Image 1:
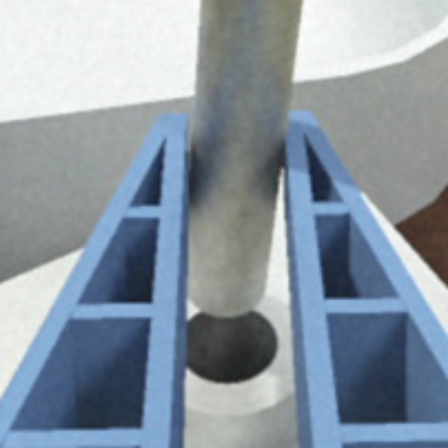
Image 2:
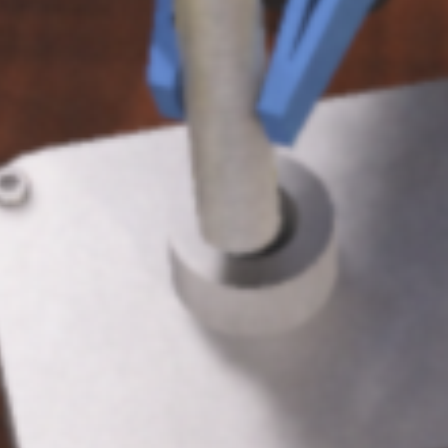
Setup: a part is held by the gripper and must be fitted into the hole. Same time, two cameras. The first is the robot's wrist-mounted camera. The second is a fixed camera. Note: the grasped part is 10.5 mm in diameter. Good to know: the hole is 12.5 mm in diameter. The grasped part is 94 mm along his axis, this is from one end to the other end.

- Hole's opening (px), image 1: [227, 343]
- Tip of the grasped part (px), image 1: [224, 281]
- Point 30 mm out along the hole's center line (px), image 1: [223, 173]
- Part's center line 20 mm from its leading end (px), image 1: [234, 182]
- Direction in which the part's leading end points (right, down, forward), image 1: [-0.06, 0.66, 0.75]
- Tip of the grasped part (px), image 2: [238, 222]
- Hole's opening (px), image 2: [250, 218]
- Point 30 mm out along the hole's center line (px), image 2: [242, 77]
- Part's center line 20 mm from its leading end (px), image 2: [228, 112]
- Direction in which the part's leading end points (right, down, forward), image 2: [0.03, 0.59, 0.81]
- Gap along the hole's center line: 6.0 mm
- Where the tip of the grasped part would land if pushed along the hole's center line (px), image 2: [240, 249]
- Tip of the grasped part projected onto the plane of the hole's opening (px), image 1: [225, 312]
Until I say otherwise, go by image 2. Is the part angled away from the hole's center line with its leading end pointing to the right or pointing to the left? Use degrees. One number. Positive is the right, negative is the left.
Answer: 2
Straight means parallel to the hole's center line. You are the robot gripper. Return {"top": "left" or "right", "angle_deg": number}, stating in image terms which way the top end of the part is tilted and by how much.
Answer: {"top": "left", "angle_deg": 2}
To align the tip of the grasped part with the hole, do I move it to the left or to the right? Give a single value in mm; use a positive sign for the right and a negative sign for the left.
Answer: 1.5
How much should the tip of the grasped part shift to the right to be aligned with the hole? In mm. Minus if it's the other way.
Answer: 1.5
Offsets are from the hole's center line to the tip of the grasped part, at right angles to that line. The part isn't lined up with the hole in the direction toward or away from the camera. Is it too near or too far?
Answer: Too near
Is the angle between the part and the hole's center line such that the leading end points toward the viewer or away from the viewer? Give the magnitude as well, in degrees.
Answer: Toward, 8 degrees
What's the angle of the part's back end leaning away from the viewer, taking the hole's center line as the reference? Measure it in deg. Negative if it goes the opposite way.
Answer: 8
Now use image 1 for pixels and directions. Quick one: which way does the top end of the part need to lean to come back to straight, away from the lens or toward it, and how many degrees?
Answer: Away from the lens, 7°
